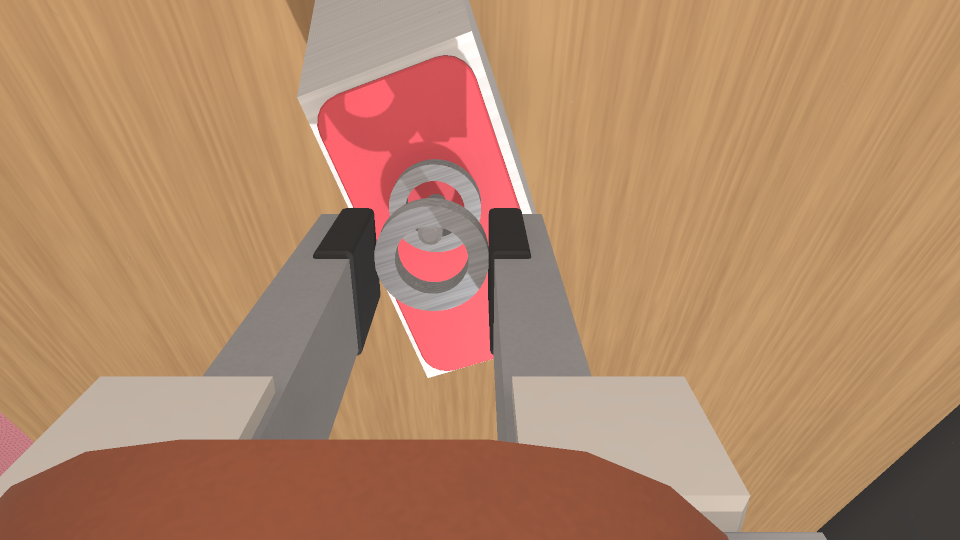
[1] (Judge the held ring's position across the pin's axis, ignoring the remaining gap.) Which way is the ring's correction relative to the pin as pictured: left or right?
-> Left
